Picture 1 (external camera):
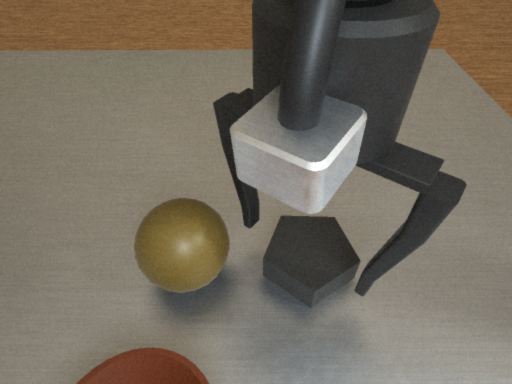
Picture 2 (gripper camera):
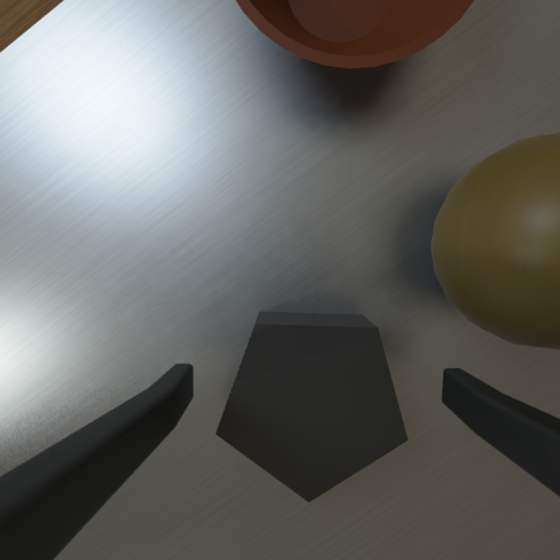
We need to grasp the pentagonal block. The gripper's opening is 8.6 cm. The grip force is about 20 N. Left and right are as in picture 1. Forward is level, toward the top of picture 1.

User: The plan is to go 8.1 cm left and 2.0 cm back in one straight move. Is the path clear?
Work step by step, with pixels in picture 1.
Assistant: Path of the gripper's tip: [302, 251] to [186, 276]
Height above the table: 2.8 cm to 2.8 cm
After 1.6 cm, a finger hits the ball at [222, 223].
Answer: No.
